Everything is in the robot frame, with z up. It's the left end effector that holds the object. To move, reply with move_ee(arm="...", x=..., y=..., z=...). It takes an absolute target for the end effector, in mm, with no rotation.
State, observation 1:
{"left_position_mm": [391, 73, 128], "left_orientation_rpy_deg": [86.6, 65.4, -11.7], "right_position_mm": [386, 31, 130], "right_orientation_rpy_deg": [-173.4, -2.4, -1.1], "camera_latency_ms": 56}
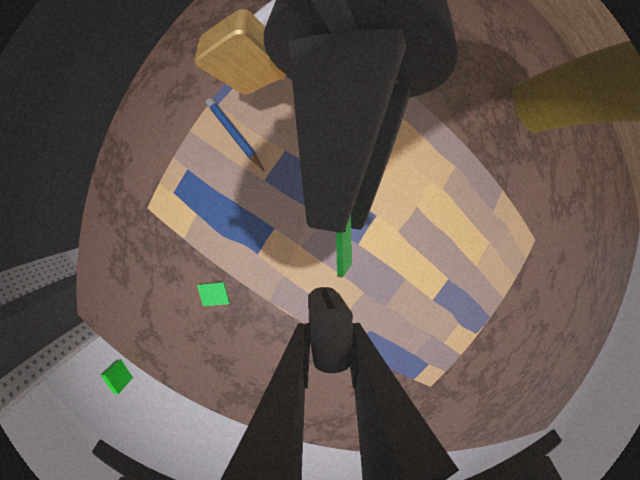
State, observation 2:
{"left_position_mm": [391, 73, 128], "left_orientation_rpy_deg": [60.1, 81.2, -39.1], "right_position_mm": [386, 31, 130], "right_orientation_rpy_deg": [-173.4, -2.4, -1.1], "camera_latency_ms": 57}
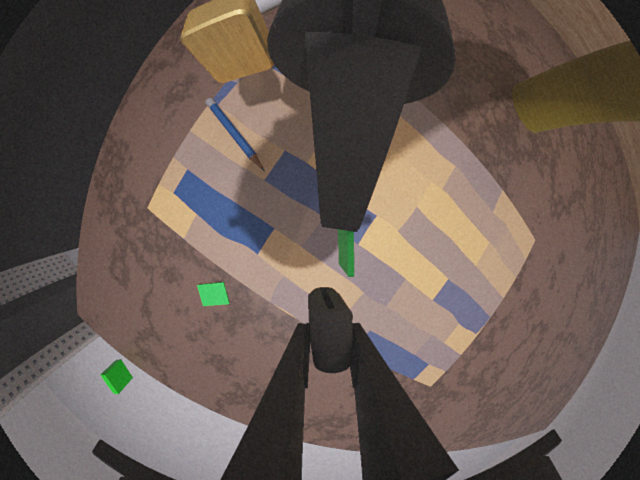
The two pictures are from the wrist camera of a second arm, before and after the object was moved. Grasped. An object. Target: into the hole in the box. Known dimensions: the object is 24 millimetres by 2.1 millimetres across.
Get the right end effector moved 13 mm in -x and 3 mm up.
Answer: move_ee(arm="right", x=373, y=31, z=133)
